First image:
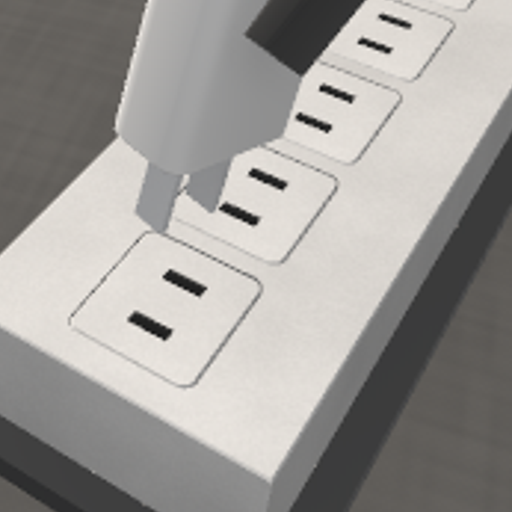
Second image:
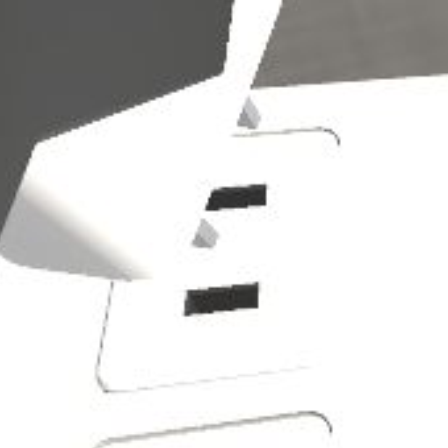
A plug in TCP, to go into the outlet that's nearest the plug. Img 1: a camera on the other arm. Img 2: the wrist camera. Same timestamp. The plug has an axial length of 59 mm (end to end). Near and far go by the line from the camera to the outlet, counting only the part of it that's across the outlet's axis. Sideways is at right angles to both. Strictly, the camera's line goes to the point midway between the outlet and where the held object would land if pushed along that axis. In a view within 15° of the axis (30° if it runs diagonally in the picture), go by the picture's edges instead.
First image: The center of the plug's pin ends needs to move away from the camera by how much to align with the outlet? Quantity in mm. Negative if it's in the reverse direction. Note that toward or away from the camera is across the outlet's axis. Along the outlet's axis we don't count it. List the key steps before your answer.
The first image: tip at [175, 213], outlet at [167, 303]
The second image: tip at [209, 177], outlet at [227, 246]
Let g be the gap along the axis, d the offset away from the first image's camera, and s the offset to the right in the first image
s ≈ -0.7 mm
In the first image it looks 15.1 mm out along the axis: 0.7 g + 0.72 d = 15.1
In the second image it looks 7.2 mm out along the axis: 0.49 g - 0.87 d - 0.01 s = 7.2
Solving: g = 19.0 mm, d = 2.5 mm
Final answer: -2.5
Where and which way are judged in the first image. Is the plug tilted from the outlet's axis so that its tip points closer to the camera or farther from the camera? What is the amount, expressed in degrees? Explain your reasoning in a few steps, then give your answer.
Tip at [175, 213]
30 mm back along its center line: [219, 68]
If it were straight, that would be at [193, 74]
The difference has a component of 11.3 px farther from the camera
At about 3.63 px/mm, that's 11.3 / 3.63 = 3.1 mm
Its rear end leans asin(3.1 / 30) = 6° that way, so its tip points closer to the camera
Final answer: Closer, 6°
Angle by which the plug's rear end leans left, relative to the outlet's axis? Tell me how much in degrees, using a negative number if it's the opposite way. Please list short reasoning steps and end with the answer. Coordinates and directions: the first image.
Tip at [175, 213]
30 mm back along its center line: [219, 68]
If it were straight, that would be at [193, 74]
The difference has a component of 25.1 px right
At about 6.31 px/mm, that's 25.1 / 6.31 = 4.0 mm
Its rear end leans asin(4.0 / 30) = 8° that way, so its tip points left
Final answer: -8
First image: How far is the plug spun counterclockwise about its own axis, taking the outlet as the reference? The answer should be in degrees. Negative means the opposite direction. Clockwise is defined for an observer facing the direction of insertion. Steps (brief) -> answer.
Across its tip, its midline runs from [162, 202] to [188, 224]
Matched to the outlet, that would run from [159, 204] to [191, 222]
So it's rolled about 16° clockwise
Final answer: -16
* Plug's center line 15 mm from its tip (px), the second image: [160, 117]
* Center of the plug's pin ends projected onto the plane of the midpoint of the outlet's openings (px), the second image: [240, 261]
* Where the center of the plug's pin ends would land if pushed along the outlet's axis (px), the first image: [164, 292]
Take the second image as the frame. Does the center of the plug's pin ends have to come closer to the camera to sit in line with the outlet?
No
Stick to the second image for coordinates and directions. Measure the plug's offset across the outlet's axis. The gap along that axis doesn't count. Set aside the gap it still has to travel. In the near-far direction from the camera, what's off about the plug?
It's too near the camera.
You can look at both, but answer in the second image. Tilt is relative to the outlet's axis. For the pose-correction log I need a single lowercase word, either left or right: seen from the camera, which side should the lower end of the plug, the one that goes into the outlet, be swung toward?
left
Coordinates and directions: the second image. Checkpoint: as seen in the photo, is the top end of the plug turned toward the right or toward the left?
left
